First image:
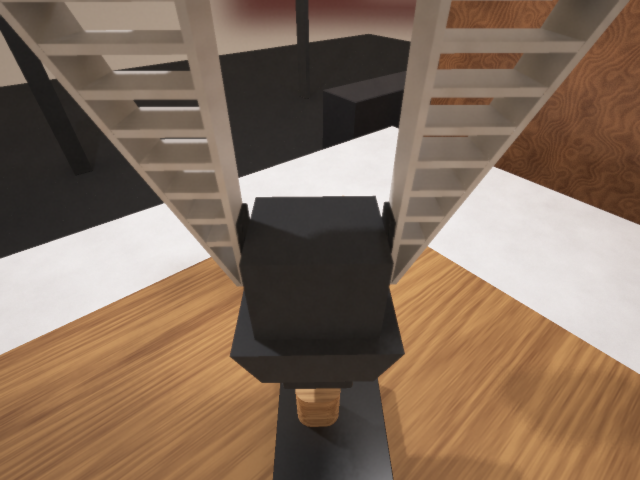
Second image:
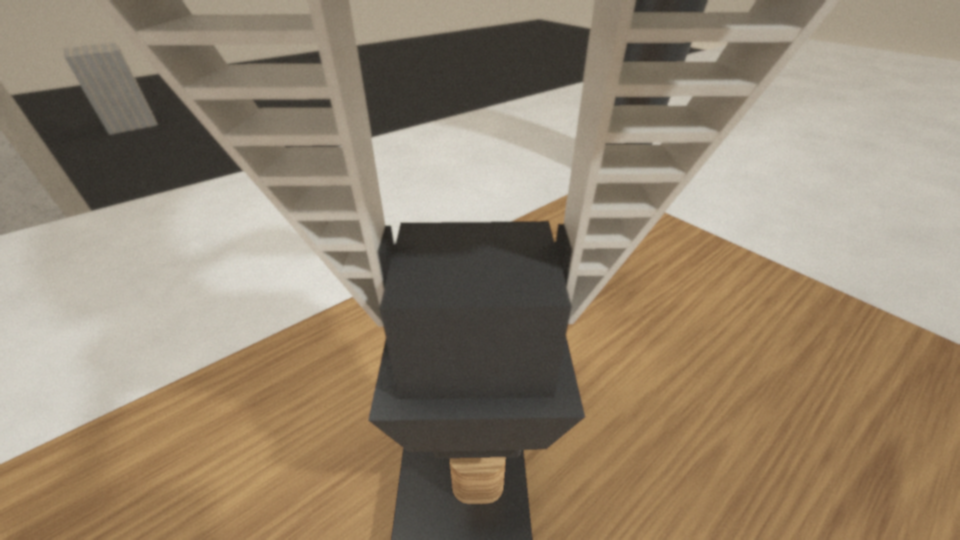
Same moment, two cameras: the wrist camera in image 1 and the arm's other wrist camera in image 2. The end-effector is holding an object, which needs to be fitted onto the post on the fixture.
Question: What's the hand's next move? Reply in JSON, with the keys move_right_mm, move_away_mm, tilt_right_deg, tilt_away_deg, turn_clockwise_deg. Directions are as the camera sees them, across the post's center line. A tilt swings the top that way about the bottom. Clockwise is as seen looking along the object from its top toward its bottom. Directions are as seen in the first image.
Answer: {"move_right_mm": 0.0, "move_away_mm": 0.0, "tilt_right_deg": 0, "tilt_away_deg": 0, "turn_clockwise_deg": 0}

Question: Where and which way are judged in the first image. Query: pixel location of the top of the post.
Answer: (317,387)

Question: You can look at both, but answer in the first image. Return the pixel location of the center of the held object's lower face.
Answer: (317,364)

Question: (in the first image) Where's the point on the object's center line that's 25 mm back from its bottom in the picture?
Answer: (317,333)

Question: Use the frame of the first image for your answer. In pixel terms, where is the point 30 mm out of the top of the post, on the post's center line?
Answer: (317,354)

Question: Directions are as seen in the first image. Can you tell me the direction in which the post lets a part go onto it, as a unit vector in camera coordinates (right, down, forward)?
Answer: [0.00, 0.77, 0.64]

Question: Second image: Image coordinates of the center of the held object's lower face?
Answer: (477,427)

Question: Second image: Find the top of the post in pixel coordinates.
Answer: (477,455)

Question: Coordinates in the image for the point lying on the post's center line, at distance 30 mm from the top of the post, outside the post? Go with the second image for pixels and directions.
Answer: (477,415)

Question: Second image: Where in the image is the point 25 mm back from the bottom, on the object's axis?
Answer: (476,389)

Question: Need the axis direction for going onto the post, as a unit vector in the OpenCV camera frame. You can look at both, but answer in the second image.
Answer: [0.00, 0.77, 0.64]

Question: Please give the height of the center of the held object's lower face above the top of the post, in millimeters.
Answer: 21.4

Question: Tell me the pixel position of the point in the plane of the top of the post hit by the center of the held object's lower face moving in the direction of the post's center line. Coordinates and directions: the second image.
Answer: (477,455)

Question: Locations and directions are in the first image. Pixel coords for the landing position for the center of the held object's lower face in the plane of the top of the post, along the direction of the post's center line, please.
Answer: (317,387)
